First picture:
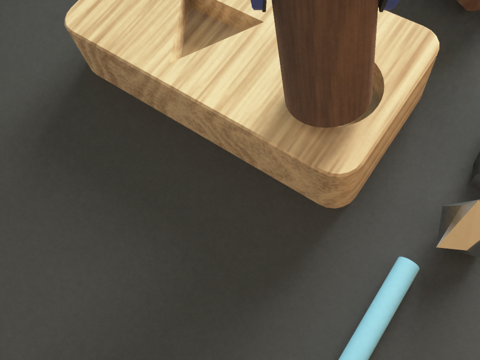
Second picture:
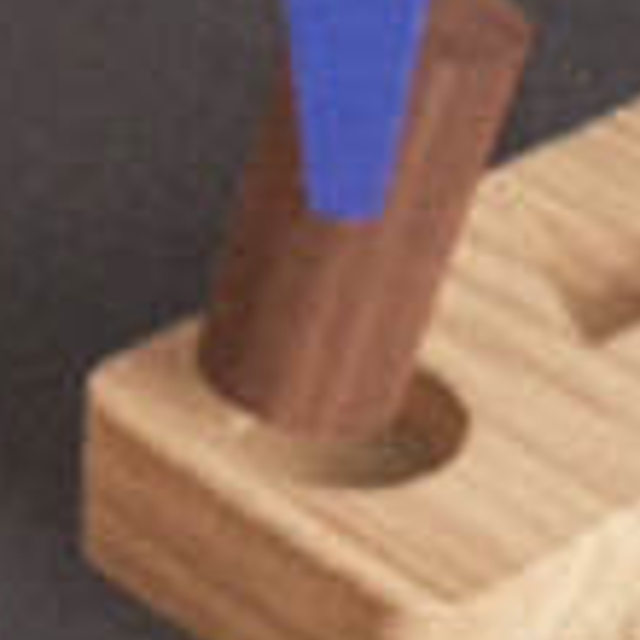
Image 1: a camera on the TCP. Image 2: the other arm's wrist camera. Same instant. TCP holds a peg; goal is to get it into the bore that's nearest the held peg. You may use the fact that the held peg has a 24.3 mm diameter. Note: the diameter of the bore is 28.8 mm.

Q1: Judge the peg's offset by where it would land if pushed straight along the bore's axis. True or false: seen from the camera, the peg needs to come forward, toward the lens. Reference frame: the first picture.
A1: False
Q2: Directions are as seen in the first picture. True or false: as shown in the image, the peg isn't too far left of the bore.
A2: False
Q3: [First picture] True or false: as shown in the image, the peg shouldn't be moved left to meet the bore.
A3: True
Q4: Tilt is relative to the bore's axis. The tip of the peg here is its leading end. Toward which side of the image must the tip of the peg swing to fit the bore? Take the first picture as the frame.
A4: Left
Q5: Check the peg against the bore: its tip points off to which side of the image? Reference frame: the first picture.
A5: Right
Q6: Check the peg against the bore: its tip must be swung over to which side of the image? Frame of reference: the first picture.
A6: Left
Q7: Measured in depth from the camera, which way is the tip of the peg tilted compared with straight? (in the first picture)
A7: Toward the camera
